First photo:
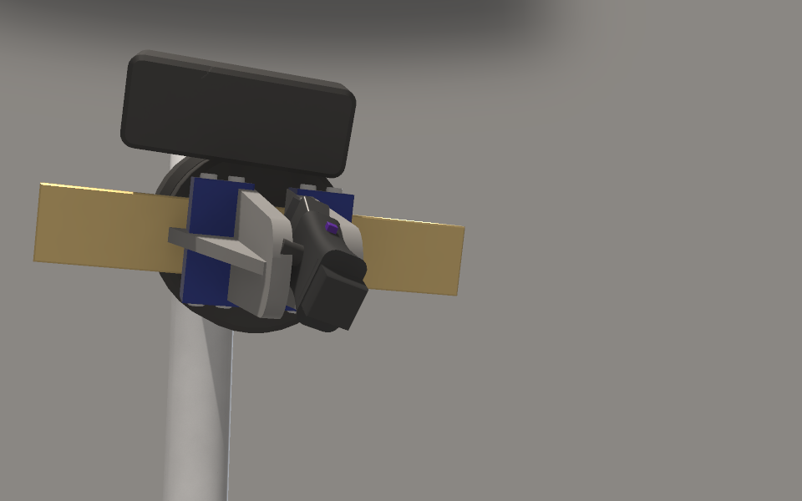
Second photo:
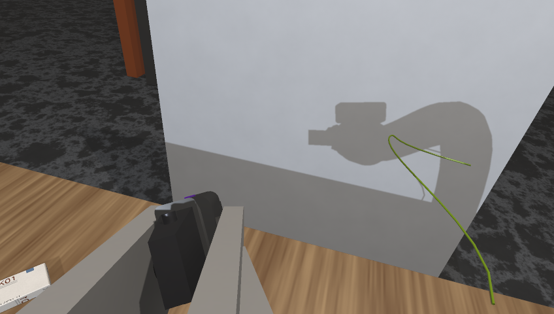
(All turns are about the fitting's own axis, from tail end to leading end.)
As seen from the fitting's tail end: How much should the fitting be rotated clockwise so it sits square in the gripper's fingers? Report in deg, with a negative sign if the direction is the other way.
17
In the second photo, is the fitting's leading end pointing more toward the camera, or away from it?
away
